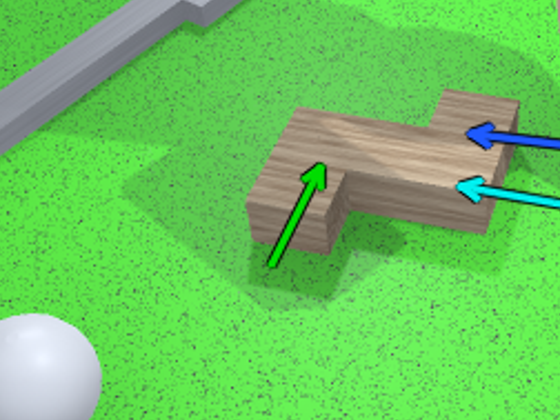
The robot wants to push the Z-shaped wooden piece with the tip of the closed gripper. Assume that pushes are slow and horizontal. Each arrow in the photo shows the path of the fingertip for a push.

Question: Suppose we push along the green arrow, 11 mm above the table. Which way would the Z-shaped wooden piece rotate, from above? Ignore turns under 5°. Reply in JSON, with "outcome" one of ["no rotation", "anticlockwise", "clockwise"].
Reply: {"outcome": "clockwise"}
